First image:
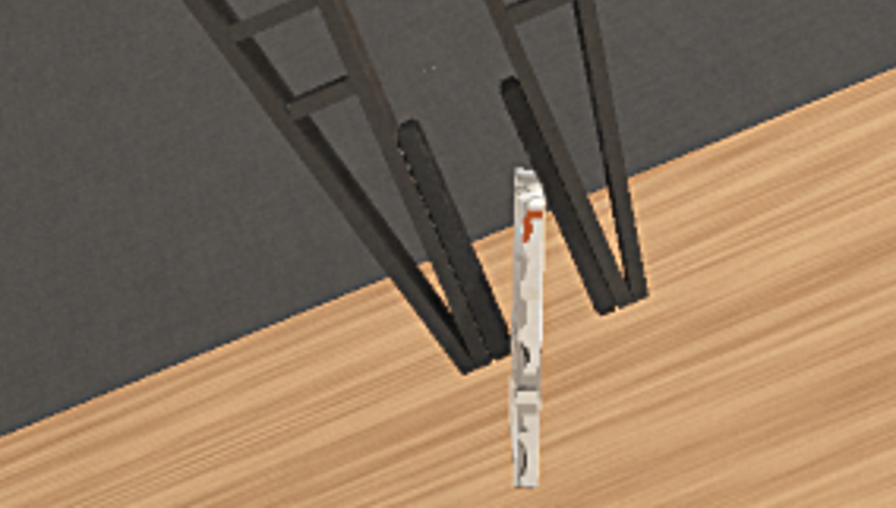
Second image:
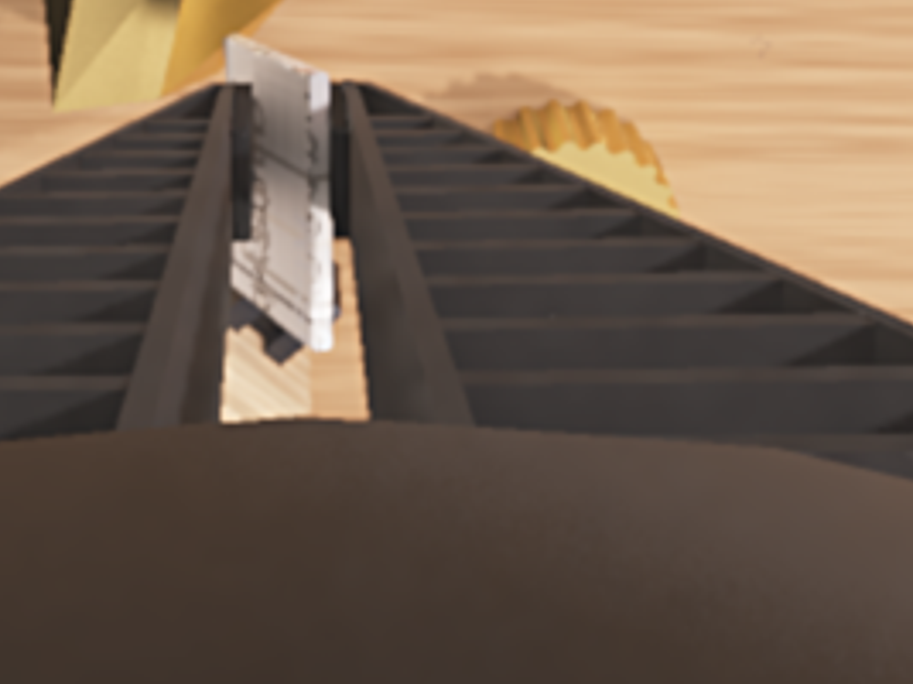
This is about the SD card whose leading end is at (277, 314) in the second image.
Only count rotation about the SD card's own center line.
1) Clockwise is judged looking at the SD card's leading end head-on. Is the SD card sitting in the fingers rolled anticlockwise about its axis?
No

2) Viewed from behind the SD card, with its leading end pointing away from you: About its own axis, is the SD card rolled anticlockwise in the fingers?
Yes
